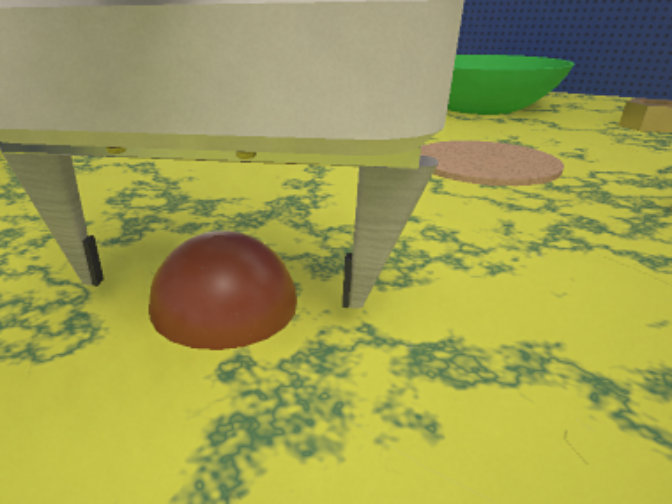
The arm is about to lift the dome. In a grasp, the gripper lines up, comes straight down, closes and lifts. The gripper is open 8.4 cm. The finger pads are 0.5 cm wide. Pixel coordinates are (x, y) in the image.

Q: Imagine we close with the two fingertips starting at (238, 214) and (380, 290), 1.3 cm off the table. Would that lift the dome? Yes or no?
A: No
